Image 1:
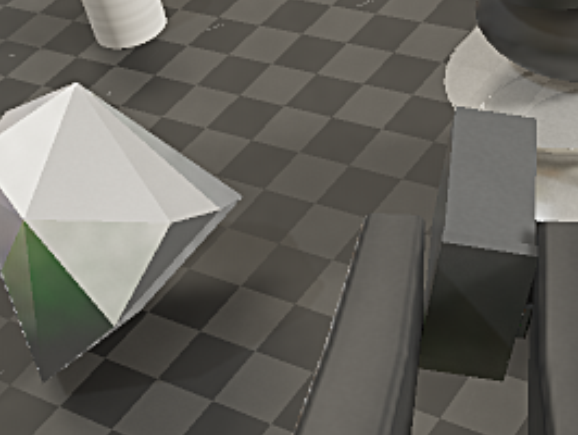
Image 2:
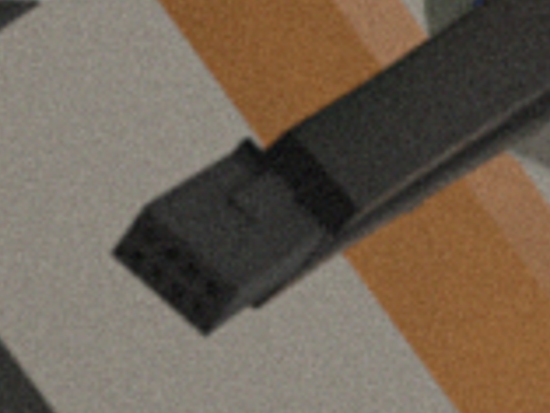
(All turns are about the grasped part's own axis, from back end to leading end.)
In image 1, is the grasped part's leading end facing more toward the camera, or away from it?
away

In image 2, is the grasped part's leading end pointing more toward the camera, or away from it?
toward

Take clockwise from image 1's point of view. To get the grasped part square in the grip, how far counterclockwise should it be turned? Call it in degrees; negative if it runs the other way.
8

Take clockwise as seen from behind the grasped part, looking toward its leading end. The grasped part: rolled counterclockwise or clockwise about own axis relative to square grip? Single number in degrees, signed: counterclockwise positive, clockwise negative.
-8
